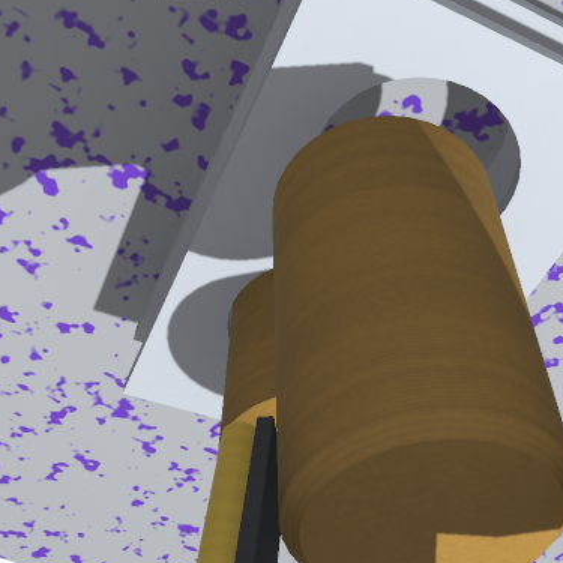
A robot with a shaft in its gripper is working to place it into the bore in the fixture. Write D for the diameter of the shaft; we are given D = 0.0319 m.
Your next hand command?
Tilt the shaft's rear end 3° left, pivoting on its leading end. Shift the shaft 5.7 mm right and 3.3 mm away from the camera. Then push it straight in.
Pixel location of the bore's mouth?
(417, 172)
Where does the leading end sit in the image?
(382, 205)
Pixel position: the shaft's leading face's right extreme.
(476, 194)
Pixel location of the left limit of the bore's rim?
(312, 181)
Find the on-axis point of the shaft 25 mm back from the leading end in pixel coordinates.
(400, 318)
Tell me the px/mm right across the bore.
6.3
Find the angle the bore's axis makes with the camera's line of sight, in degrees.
34
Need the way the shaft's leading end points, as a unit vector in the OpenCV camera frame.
[-0.15, -0.69, 0.71]
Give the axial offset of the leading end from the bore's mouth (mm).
12.6
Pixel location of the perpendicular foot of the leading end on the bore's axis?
(422, 220)
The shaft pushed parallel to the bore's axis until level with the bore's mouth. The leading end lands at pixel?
(379, 157)
